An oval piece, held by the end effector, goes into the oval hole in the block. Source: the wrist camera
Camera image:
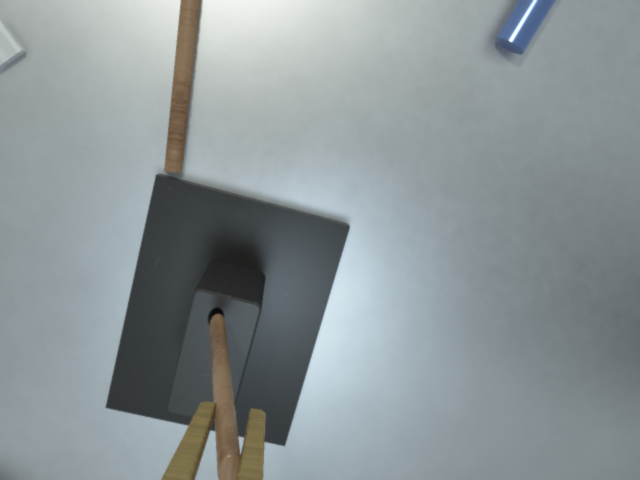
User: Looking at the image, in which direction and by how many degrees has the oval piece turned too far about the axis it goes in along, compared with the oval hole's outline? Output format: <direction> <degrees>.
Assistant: counterclockwise 5

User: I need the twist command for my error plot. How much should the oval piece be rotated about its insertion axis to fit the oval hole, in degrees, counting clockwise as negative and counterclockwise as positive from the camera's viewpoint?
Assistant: -5°

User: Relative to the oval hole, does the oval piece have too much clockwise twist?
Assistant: No.

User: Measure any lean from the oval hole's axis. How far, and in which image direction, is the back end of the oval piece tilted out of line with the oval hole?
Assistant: 9° to the right

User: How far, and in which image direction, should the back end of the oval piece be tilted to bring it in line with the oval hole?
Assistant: 9° to the left

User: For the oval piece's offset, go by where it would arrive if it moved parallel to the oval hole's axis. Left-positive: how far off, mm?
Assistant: -1.3 mm

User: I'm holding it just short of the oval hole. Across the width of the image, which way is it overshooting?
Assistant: To the right.

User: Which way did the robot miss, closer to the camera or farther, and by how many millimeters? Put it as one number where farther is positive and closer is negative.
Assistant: -2.3 mm

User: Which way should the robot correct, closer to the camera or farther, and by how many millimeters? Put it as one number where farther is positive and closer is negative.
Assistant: +2.3 mm
